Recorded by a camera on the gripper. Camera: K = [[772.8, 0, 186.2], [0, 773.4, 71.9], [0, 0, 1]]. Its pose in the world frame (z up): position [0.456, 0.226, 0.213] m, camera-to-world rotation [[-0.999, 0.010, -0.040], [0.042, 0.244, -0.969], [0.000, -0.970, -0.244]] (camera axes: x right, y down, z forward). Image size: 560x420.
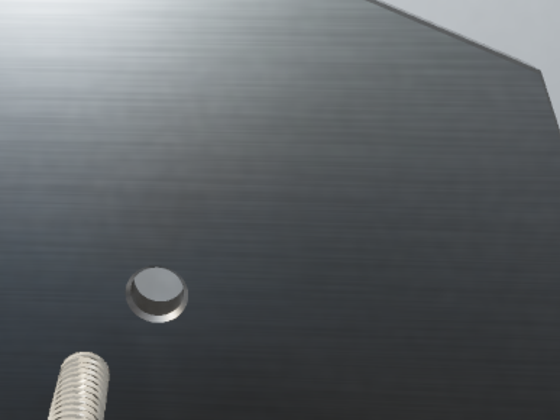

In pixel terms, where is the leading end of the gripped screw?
(85, 372)
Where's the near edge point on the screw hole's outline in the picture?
(162, 270)
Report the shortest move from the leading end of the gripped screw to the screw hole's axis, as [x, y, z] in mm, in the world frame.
[-5.6, 0.6, -0.1]
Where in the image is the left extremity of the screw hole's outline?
(130, 288)
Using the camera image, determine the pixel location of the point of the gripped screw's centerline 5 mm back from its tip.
(78, 406)
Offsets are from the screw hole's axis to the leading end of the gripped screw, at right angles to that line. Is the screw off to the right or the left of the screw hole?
It's off to the left.
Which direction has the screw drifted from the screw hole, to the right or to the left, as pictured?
It has drifted to the left.
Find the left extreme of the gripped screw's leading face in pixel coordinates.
(61, 367)
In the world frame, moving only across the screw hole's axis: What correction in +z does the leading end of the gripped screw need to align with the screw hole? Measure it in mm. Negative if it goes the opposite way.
-0.1
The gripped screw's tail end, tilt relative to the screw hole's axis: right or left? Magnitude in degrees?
Right, 4°
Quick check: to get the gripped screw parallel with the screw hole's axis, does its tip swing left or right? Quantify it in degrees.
Right, 4°
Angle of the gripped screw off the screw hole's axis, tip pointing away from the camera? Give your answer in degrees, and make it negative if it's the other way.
-1
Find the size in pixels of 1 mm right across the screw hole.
8.6
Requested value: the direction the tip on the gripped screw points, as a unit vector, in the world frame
[-0.04, -1.00, 0.02]
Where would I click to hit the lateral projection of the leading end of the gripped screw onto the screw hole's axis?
(142, 374)
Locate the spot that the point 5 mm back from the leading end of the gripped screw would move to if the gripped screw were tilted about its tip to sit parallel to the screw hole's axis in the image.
(75, 405)
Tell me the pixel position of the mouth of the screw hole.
(156, 294)
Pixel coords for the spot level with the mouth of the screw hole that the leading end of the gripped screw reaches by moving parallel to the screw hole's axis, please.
(108, 292)
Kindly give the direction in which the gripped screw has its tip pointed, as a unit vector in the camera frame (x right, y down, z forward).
[0.00, -0.27, 0.96]
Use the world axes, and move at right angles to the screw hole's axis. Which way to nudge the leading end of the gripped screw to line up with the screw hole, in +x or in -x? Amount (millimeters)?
-x, 5.6 mm
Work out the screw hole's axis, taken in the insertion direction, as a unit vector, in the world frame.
[-0.10, -1.00, 0.00]
